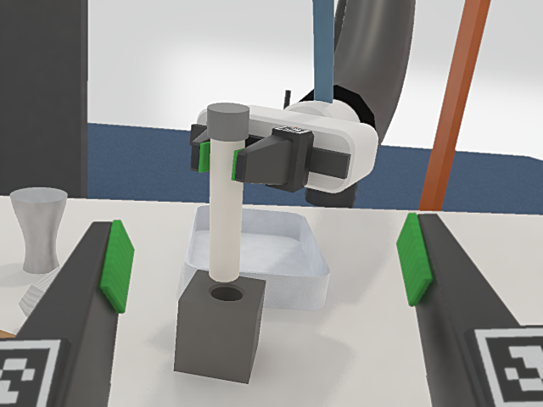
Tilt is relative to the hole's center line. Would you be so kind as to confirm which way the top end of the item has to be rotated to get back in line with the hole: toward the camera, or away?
Away
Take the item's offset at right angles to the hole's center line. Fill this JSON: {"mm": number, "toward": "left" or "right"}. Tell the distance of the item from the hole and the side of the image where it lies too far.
{"mm": 2.6, "toward": "left"}
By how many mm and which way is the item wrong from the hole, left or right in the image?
2.6 mm left
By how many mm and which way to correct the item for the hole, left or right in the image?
2.6 mm right
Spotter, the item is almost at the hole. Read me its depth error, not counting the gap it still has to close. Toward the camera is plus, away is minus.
-3.8 mm
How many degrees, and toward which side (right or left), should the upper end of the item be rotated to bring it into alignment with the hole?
3° to the right
